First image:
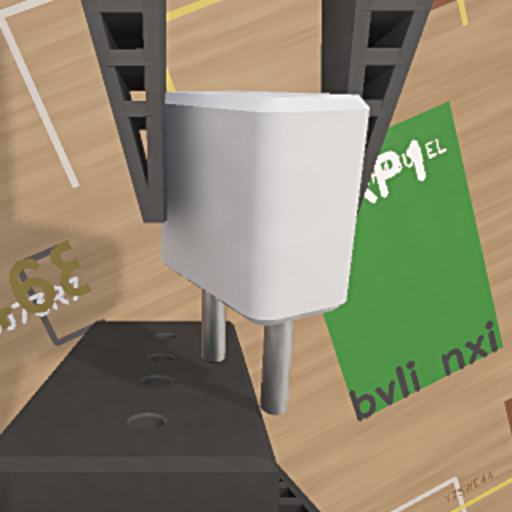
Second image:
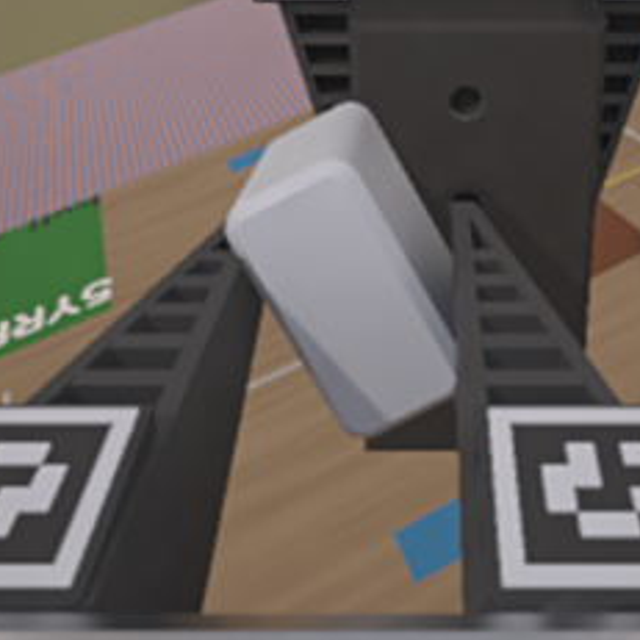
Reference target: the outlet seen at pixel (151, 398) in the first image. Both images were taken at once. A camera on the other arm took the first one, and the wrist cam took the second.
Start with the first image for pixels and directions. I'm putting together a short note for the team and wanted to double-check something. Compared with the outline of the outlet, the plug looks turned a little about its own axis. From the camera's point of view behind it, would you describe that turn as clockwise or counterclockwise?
Counterclockwise

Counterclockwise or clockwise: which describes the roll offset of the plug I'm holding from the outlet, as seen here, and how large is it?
Counterclockwise, 28°.

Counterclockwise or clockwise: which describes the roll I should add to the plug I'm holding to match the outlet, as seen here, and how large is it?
Clockwise, 28°.

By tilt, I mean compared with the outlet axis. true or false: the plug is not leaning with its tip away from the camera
false

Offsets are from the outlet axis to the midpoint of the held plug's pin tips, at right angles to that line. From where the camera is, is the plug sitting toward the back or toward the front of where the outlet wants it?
back

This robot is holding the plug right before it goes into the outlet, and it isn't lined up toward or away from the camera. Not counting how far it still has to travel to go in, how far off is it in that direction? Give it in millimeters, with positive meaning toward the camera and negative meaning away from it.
-2 mm

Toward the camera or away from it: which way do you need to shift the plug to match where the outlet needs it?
Toward

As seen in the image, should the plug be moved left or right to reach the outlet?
Left

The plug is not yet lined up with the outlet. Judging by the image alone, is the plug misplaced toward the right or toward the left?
Toward the right

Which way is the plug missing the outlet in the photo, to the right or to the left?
It's missing it to the right.

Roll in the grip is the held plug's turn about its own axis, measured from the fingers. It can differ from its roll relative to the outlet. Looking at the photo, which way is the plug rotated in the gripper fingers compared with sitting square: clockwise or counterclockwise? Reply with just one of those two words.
counterclockwise

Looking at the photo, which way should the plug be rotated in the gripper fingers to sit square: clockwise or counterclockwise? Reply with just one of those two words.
clockwise

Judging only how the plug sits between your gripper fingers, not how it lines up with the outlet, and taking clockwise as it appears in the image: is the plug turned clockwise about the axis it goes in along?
No
